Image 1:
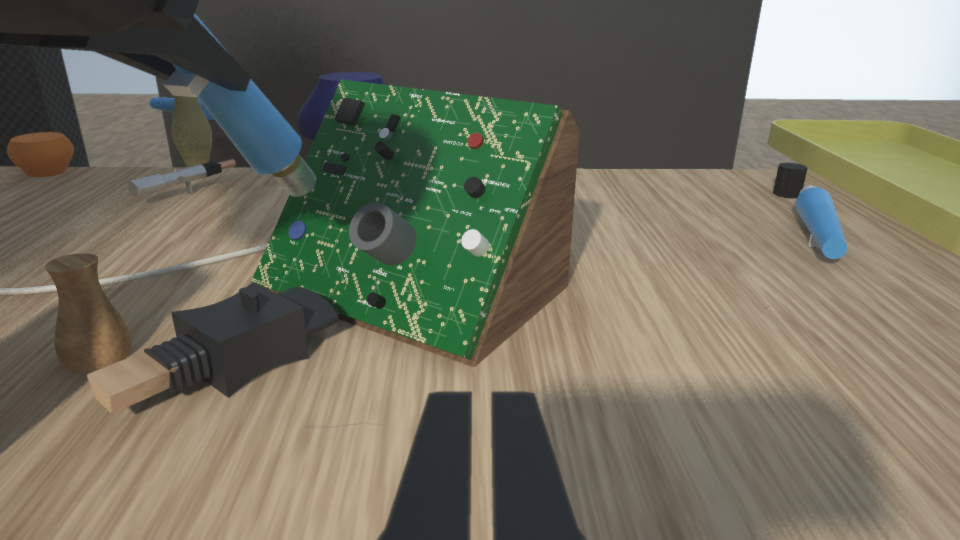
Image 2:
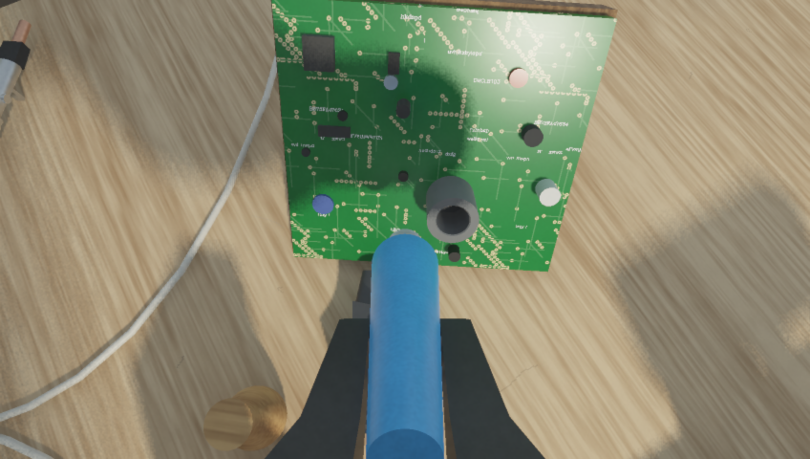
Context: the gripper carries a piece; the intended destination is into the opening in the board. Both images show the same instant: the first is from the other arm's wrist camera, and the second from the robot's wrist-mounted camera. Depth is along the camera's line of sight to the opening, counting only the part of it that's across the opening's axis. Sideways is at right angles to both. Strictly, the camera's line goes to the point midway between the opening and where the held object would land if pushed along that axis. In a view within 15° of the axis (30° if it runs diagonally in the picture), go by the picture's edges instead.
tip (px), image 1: [302, 184]
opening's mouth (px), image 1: [370, 225]
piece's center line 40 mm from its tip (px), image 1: [227, 92]
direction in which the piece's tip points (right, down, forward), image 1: [0.29, 0.53, 0.79]
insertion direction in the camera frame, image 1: [0.40, 0.32, 0.86]
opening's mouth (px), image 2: [452, 221]
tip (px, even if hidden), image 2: [405, 245]
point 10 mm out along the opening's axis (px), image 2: [455, 237]
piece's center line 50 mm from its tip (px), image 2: [405, 335]
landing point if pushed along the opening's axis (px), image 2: [406, 210]
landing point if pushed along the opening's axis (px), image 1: [339, 209]
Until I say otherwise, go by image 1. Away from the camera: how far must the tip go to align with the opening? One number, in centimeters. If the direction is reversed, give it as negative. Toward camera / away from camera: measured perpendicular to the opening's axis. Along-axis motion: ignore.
-1.58
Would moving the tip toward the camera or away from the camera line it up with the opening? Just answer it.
toward
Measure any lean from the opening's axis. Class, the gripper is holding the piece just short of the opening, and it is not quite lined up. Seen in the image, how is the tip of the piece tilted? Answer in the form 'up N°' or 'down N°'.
down 14°
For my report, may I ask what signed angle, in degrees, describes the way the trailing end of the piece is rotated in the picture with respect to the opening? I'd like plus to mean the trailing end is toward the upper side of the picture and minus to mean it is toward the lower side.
+14°
